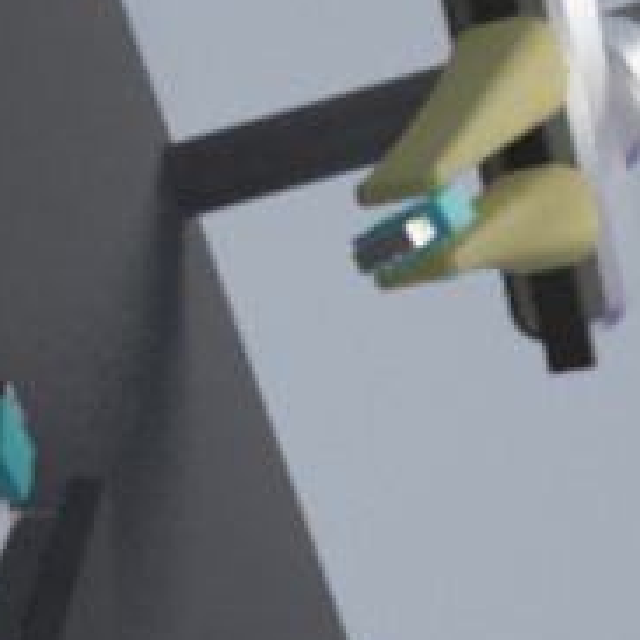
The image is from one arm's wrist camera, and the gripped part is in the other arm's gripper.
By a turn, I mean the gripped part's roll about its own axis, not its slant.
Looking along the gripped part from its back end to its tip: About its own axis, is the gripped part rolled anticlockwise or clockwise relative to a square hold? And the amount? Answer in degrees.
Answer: Clockwise, 15.4°
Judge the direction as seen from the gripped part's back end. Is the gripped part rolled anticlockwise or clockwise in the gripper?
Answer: Clockwise
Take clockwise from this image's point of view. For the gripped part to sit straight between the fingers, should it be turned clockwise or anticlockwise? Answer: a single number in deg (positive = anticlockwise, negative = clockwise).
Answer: -15.4
